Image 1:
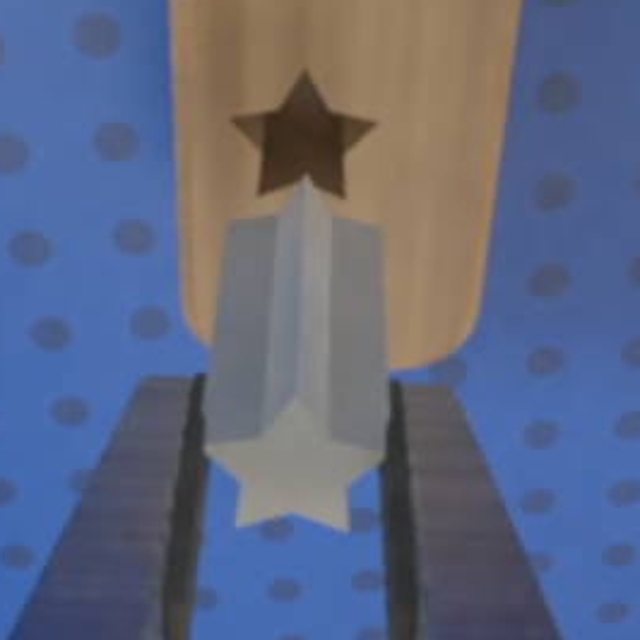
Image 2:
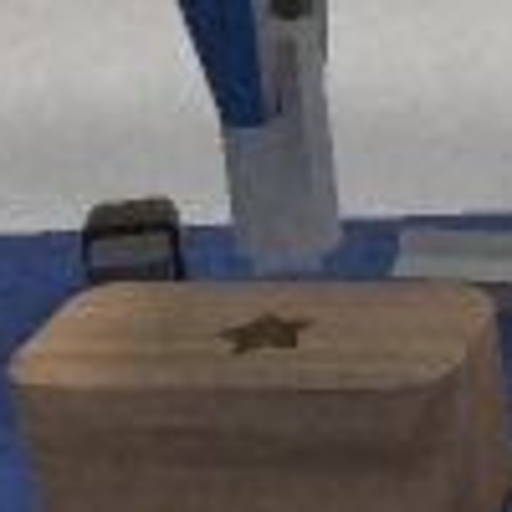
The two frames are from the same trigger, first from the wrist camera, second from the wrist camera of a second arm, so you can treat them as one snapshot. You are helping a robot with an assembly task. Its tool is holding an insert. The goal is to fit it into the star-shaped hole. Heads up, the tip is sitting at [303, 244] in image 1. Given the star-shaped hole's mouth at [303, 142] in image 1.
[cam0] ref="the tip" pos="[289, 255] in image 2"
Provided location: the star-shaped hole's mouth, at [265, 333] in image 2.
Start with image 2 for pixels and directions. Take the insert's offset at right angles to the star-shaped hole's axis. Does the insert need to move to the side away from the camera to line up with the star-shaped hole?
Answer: Yes

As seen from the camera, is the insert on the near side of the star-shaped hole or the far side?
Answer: near

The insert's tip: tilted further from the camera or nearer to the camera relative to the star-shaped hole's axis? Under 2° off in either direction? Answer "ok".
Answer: ok

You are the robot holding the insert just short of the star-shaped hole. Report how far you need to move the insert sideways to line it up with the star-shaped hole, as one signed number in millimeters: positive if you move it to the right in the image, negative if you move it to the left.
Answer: -4.6 mm

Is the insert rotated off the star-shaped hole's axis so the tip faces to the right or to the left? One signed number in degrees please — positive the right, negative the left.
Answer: -2

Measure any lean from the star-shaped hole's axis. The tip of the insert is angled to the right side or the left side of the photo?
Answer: It is angled to the left side.
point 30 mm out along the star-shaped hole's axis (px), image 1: [296, 315]
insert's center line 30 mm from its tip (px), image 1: [293, 464]
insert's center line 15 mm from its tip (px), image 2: [276, 147]
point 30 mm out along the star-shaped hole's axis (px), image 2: [232, 120]
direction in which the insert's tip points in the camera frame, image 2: [0.09, 0.94, 0.34]
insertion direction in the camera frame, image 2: [0.12, 0.94, 0.33]
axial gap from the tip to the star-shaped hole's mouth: 11.1 mm
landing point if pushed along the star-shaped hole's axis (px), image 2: [301, 332]
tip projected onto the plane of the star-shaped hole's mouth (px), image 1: [305, 187]
